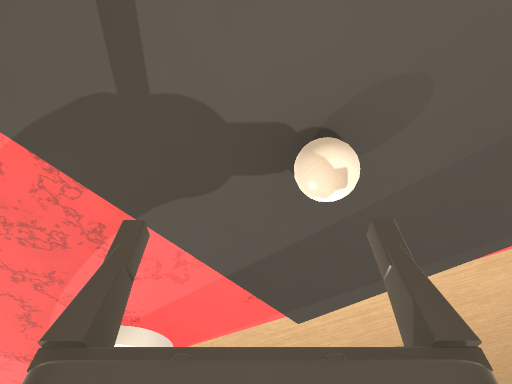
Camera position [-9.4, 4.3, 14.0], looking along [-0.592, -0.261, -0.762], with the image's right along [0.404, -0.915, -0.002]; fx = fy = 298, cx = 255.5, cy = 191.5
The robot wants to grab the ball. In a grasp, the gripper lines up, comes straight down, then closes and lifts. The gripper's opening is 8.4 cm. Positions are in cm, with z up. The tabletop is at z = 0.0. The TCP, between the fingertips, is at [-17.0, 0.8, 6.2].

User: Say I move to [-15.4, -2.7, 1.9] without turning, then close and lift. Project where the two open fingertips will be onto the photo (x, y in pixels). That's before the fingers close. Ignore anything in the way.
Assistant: [252, 163] and [423, 162]

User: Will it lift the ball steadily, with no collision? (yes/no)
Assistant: yes

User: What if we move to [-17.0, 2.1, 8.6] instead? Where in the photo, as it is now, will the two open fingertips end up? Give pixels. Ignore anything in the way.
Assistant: [86, 274] and [358, 273]

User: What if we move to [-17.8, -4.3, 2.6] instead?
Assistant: [261, 213] and [419, 212]
